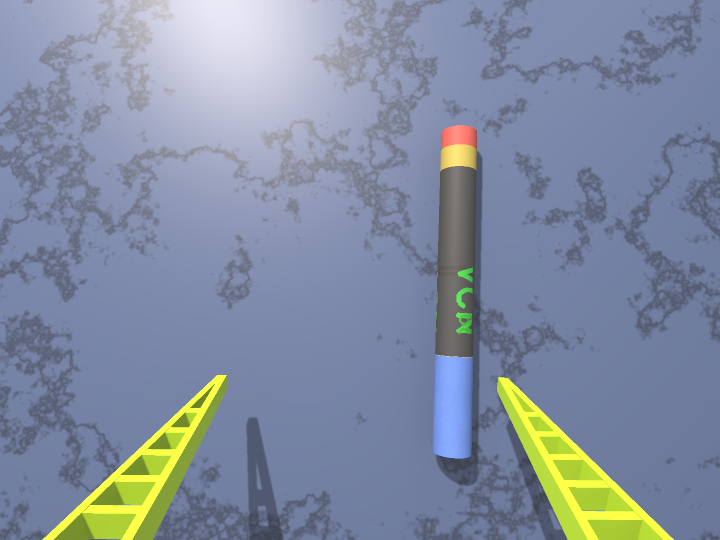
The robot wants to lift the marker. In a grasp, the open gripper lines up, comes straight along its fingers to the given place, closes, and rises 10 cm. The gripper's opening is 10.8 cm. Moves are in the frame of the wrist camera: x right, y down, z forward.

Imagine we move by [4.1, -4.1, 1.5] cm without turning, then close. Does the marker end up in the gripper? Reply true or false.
true

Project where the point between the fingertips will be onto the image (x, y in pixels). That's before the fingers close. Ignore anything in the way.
[456, 279]

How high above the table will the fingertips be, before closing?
1.0 cm

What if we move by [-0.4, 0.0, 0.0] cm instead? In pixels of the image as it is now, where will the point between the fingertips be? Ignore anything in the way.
[352, 382]

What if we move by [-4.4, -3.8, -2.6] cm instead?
[233, 289]

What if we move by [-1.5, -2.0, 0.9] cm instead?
[326, 330]
